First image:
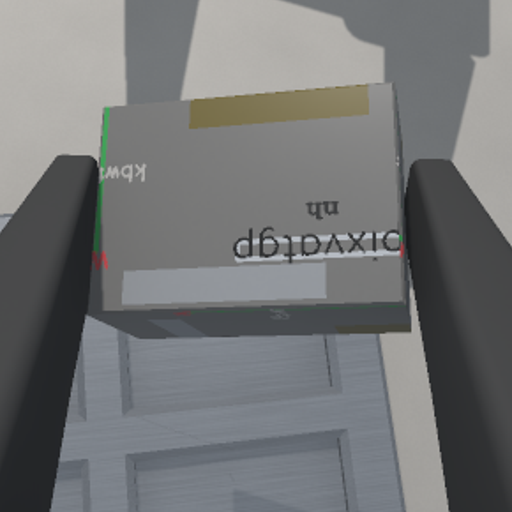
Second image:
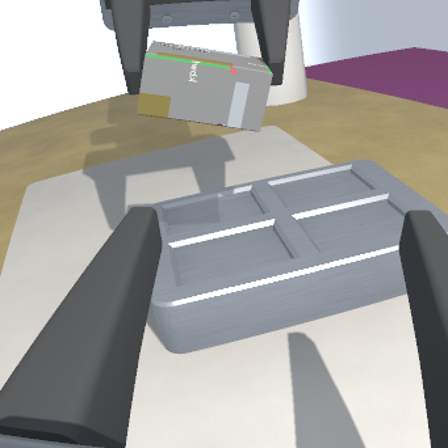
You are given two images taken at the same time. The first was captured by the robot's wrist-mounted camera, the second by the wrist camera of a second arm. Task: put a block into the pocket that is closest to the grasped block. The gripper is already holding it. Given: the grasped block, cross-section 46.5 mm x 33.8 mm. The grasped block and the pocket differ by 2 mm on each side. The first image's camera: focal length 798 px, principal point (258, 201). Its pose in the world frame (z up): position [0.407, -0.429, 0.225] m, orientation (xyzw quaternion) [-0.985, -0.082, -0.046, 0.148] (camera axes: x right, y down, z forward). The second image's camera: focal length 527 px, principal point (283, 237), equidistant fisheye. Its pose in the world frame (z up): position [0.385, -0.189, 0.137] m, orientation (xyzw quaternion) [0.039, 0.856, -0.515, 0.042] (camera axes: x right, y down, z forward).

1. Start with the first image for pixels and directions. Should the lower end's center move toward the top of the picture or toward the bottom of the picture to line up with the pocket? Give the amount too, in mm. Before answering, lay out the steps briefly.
Lower end at (271, 239), pocket at (226, 320)
Gap along the axis ≈ 66.8 mm
Pushed straight in, it lands at (237, 302)
Its miss has a component of 18.4 px toward the top of the picture
Scale that way ≈ 3.93 px/mm
Offset = 18.4 / 3.93 = 4.7 mm
So: 4.7 mm down

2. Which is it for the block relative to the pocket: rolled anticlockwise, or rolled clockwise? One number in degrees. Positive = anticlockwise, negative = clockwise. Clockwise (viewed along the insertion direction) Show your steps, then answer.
Across its lower end, its midline runs from (148, 245) to (404, 233)
Matched to the pocket, that would run from (148, 260) to (402, 218)
So it's rolled about 7° clockwise
So: -7

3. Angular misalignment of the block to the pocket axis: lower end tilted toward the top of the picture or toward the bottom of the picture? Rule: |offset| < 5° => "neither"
neither

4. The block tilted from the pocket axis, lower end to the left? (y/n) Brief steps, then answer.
Lower end at (271, 239)
20 mm back along its center line: (246, 203)
If it were straight, that would be at (289, 208)
The difference has a component of 42.3 px to the left
At about 6.55 px/mm, that's 42.3 / 6.55 = 6.5 mm
Its top leans asin(6.5 / 20) = 19° that way, so its lower end points to the right
So: No
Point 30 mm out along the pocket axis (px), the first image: (237, 300)
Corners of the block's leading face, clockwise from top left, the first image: (153, 161), (399, 143), (408, 330), (143, 336)
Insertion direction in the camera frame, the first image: [-0.11, 0.28, 0.95]
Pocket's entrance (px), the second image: (230, 249)
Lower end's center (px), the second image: (198, 111)
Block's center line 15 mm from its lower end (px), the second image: (204, 75)
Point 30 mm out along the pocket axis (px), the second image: (219, 189)
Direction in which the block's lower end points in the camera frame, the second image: [-0.22, 0.87, 0.45]
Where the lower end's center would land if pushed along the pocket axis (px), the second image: (224, 255)

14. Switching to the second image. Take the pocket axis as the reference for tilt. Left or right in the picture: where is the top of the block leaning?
Right

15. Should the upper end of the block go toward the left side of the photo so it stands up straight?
Yes
